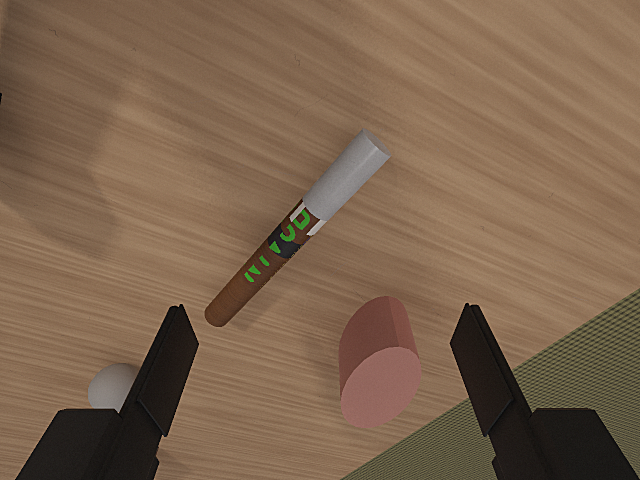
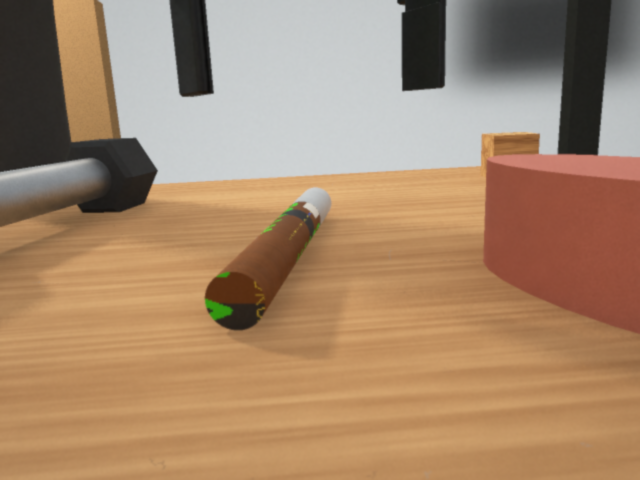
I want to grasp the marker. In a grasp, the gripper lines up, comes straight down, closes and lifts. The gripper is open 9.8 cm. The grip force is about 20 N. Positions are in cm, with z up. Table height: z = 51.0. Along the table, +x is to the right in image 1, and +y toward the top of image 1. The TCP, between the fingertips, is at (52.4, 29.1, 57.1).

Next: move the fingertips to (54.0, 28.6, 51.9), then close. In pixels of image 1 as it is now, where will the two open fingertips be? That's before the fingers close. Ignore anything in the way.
(258, 247) and (451, 246)

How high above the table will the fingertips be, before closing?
0.9 cm

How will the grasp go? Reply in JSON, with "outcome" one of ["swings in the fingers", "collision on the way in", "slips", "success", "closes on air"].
{"outcome": "collision on the way in"}
